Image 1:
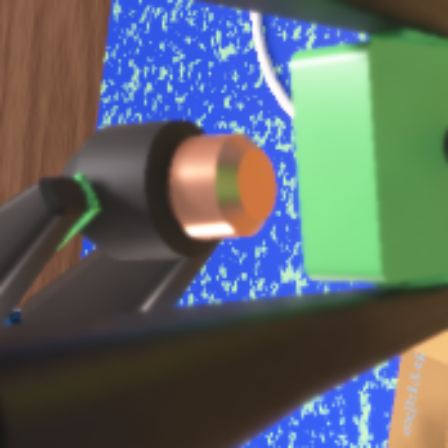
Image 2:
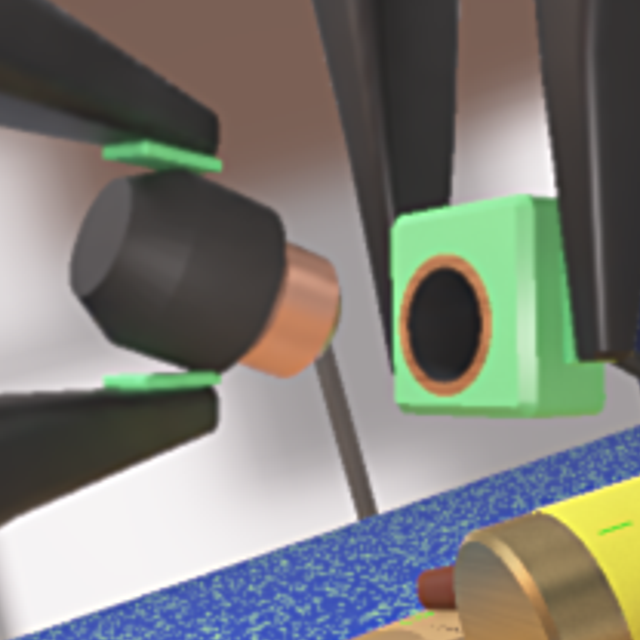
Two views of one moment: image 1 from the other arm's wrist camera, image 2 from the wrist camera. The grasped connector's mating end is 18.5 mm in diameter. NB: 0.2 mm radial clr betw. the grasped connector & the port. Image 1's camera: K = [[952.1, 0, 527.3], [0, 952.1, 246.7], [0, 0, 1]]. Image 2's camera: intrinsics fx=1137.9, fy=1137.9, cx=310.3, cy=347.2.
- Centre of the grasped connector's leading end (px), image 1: [258, 184]
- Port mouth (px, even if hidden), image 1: [375, 152]
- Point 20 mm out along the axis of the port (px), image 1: [286, 158]
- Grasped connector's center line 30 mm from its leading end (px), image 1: [112, 193]
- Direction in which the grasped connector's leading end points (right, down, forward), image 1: [0.97, -0.04, -0.25]
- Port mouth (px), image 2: [443, 325]
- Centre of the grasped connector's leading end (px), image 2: [313, 323]
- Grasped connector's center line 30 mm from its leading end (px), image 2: [130, 249]
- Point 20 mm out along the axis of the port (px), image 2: [340, 324]
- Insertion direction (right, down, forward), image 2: [0.83, -0.01, 0.55]
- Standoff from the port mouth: 27.7 mm
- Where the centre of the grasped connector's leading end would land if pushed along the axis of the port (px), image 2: [460, 324]
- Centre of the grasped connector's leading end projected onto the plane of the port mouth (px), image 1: [376, 178]

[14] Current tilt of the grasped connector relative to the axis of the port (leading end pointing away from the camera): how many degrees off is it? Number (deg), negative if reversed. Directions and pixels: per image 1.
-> 18

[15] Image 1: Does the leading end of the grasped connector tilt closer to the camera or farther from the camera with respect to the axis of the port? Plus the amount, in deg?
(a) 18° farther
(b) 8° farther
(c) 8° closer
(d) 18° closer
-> a
